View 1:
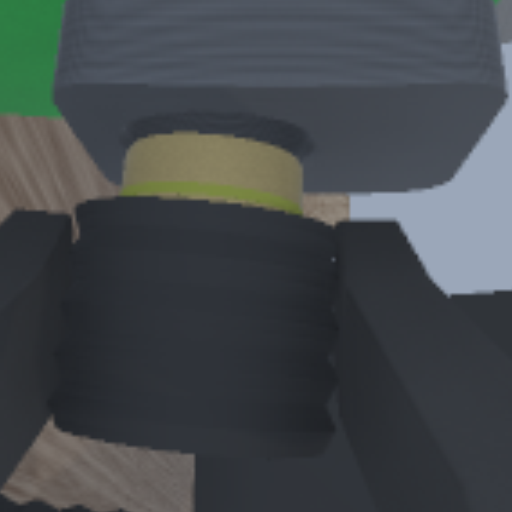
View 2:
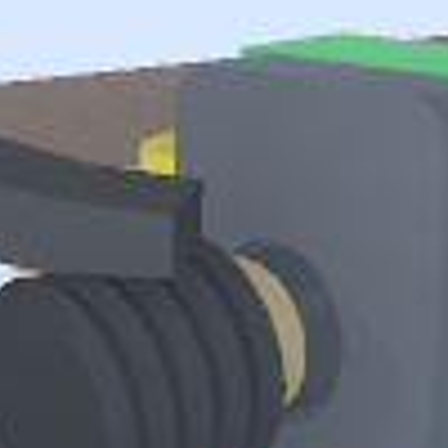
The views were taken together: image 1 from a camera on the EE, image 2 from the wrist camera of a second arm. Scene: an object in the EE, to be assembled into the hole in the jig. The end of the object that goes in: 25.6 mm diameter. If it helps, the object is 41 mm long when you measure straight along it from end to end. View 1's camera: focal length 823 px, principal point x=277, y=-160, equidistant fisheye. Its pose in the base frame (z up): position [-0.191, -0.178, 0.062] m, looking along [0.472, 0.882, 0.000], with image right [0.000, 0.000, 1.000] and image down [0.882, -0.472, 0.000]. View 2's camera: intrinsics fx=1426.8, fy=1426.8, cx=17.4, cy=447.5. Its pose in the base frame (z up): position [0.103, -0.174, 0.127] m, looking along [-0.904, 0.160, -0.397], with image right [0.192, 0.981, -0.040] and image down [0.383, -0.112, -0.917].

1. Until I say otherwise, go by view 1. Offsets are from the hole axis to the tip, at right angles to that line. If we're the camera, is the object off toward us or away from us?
toward us
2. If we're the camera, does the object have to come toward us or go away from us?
away from us
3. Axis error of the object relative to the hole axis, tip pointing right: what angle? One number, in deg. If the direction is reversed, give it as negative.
3
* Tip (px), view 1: x=215, y=160
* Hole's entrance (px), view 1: x=216, y=144
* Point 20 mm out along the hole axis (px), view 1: x=213, y=276
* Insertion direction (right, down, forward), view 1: [0.00, -0.78, 0.62]
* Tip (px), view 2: x=249, y=334
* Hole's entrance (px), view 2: x=273, y=333
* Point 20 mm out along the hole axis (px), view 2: x=174, y=362
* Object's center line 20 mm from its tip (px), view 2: x=149, y=370
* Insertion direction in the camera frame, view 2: [0.82, -0.25, 0.50]
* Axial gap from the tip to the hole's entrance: 3.1 mm
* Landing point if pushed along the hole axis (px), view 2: x=264, y=330
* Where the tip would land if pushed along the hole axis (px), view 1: x=215, y=140
